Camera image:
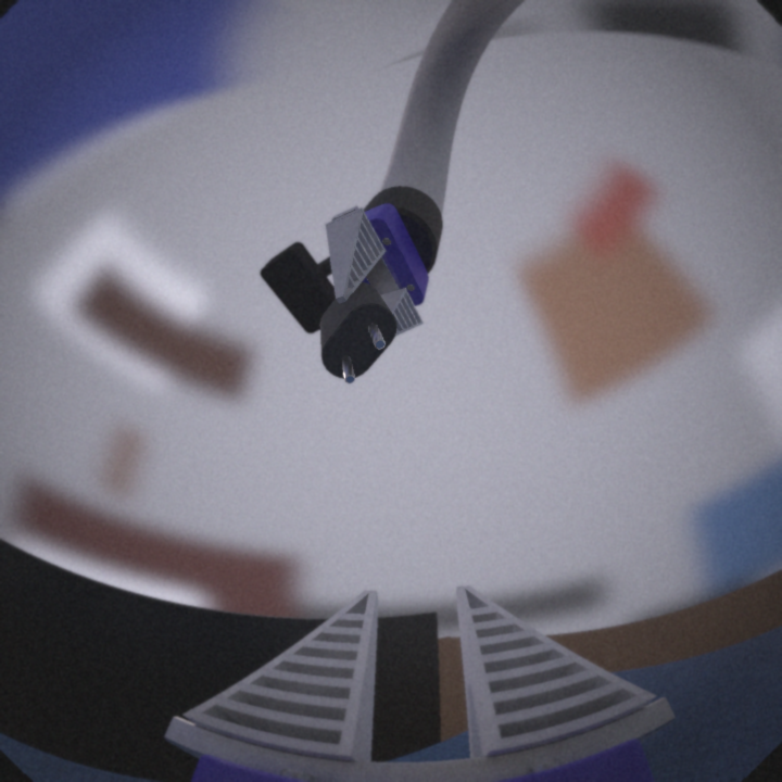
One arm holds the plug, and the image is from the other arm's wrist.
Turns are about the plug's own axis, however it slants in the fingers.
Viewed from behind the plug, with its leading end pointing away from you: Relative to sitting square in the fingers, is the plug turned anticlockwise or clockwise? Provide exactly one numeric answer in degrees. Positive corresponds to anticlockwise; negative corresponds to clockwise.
-20.7

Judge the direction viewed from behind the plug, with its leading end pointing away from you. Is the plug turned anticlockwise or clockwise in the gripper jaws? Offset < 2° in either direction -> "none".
clockwise

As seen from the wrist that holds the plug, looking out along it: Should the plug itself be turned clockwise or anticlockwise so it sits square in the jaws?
anticlockwise
